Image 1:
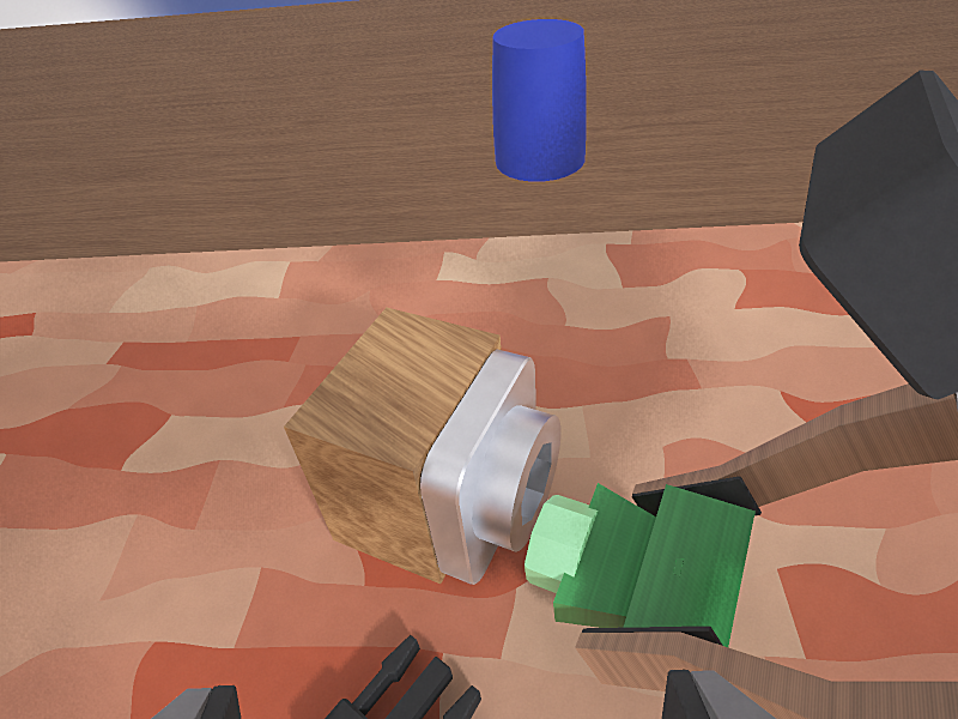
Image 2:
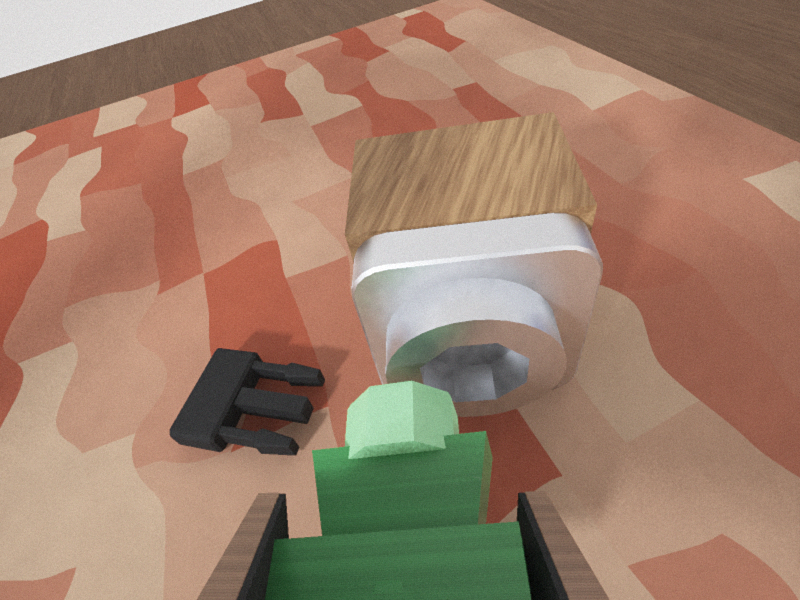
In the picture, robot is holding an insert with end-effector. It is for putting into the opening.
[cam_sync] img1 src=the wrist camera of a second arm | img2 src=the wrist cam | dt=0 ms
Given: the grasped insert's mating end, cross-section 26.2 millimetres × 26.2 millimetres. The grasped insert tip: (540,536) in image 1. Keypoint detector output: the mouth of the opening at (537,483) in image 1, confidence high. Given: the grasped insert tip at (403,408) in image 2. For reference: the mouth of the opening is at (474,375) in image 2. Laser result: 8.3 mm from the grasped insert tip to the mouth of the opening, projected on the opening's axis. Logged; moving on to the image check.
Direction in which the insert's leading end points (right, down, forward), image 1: [-0.90, -0.24, 0.36]
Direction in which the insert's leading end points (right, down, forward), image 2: [0.00, -0.75, 0.66]
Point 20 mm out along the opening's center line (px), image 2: (484,448)
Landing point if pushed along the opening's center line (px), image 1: (515,528)

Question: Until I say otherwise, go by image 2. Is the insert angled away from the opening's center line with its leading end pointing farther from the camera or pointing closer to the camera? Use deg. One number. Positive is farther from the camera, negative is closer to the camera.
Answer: 0
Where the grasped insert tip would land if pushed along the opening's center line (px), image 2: (403,379)
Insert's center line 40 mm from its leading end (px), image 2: (404,590)
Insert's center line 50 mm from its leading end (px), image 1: (703,595)

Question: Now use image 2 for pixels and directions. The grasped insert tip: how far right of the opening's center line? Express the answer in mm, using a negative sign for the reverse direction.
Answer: -19.1

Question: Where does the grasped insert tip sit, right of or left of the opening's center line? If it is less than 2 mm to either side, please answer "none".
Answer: Left
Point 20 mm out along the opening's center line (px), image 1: (594,501)

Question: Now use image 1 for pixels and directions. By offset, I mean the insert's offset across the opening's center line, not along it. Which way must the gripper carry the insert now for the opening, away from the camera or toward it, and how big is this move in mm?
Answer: Away from the camera, 10.5 mm.

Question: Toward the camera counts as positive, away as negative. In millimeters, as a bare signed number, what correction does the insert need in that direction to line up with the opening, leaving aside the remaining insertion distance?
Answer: -10.5
